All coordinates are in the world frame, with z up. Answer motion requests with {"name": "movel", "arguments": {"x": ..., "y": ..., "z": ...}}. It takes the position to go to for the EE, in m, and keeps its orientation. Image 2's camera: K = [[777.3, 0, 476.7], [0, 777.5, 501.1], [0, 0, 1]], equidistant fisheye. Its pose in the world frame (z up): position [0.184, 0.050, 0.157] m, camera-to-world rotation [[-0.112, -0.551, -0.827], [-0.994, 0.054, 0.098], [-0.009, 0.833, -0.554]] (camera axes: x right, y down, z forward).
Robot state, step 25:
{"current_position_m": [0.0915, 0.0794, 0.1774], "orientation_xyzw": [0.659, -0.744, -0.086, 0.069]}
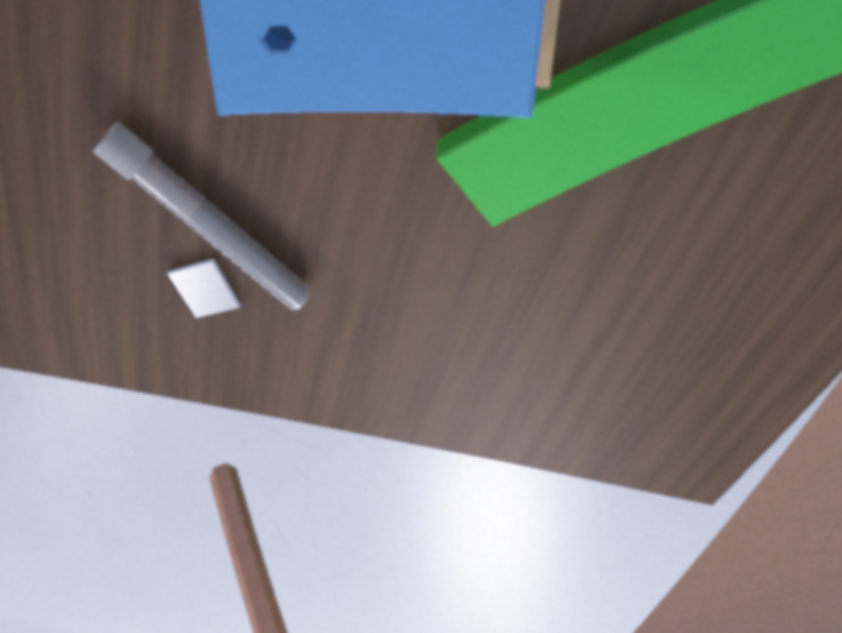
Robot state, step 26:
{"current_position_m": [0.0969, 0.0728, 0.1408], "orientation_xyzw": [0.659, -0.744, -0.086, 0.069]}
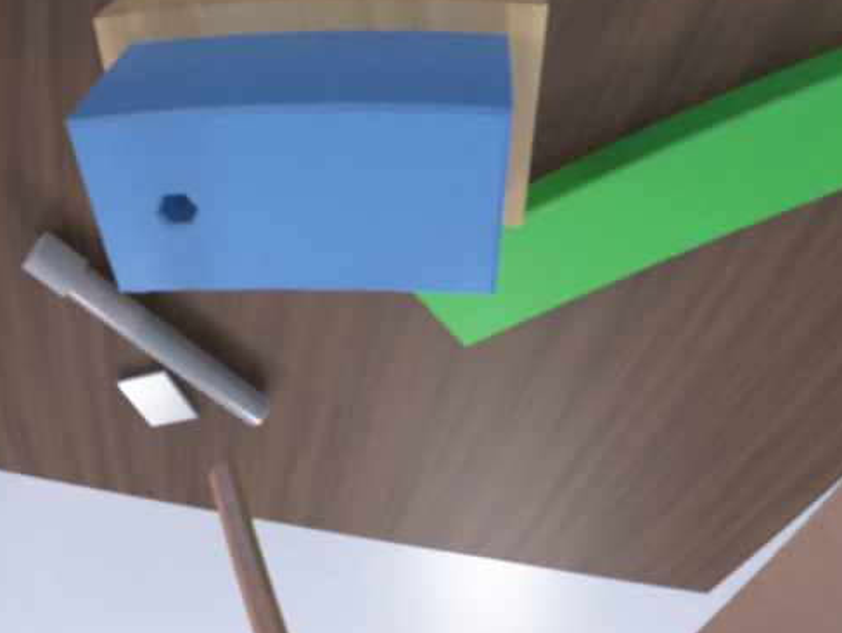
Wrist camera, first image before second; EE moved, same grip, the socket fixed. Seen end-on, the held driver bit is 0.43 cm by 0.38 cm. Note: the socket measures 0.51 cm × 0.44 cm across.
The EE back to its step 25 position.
{"name": "movel", "arguments": {"x": 0.0915, "y": 0.0794, "z": 0.1774}}
